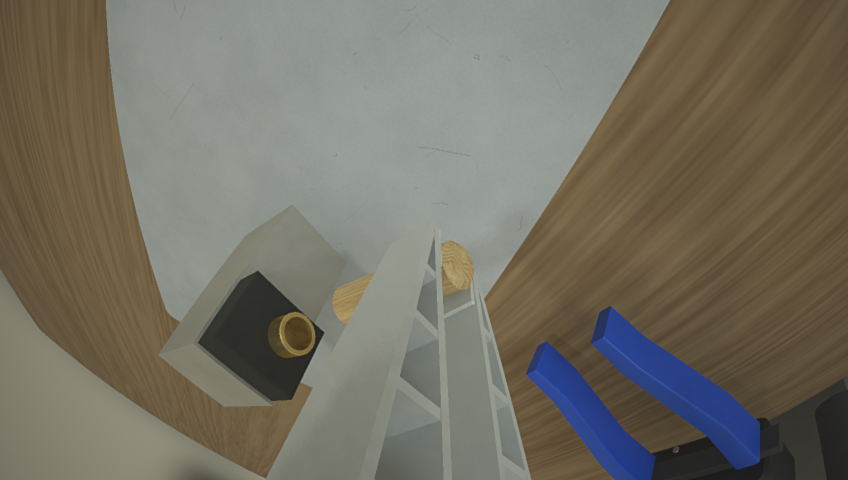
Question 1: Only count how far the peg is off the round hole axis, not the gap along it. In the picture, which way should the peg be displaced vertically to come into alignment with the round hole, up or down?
Down
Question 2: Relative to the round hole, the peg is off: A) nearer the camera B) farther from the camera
A
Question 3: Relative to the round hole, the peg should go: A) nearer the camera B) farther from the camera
B
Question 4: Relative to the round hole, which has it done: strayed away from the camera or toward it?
toward
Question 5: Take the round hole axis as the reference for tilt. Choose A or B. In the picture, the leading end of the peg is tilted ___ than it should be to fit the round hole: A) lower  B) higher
A
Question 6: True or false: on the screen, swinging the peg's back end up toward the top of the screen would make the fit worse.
True
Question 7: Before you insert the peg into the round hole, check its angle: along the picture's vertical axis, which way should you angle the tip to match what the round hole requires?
Up
